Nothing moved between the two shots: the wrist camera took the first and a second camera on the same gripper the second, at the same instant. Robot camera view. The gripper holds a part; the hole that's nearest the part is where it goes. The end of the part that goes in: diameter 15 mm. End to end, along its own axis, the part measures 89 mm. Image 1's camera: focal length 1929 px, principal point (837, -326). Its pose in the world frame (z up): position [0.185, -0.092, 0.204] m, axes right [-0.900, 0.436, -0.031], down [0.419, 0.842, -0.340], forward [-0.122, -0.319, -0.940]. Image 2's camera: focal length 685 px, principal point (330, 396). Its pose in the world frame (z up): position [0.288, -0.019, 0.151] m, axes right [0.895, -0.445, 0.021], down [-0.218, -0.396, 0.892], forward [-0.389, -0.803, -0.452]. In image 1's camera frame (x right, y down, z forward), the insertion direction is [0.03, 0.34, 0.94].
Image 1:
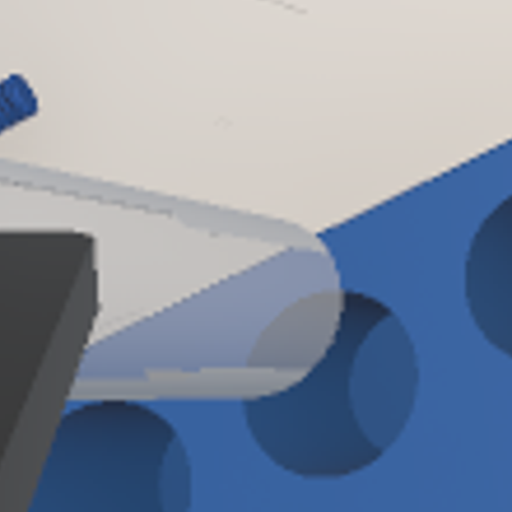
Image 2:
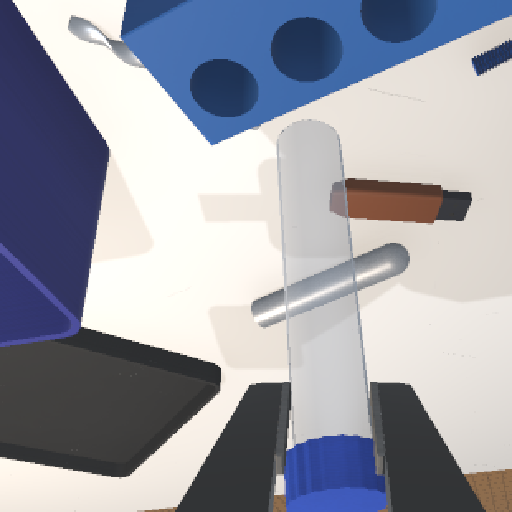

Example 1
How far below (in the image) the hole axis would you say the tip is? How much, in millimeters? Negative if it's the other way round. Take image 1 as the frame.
-6
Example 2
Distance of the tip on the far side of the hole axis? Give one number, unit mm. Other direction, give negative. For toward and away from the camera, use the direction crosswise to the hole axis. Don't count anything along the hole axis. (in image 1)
0
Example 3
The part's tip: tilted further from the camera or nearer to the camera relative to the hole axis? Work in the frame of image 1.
Nearer
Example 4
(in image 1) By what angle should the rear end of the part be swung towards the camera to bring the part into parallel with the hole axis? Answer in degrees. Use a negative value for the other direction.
3
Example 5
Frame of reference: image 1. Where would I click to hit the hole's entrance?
(330, 382)
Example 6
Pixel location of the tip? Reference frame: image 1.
(262, 306)
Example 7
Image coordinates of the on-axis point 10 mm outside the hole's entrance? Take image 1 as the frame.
(300, 383)
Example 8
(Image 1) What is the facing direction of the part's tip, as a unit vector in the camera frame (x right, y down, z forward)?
[0.09, 0.34, 0.94]
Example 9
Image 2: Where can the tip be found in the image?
(308, 142)
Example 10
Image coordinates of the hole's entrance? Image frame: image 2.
(306, 51)
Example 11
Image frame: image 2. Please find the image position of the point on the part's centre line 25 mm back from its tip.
(315, 225)
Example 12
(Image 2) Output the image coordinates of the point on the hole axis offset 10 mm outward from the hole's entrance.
(306, 79)
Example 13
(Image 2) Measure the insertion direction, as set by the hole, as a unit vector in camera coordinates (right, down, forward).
[-0.02, -0.89, 0.45]
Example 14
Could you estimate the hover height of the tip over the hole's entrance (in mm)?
24 mm
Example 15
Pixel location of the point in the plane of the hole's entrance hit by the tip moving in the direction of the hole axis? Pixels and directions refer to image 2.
(307, 74)
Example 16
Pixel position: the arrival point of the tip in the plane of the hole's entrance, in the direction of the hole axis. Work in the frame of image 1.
(336, 314)
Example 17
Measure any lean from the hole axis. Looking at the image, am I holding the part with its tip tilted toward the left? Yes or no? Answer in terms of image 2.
Yes
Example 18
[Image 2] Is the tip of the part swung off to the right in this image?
No.
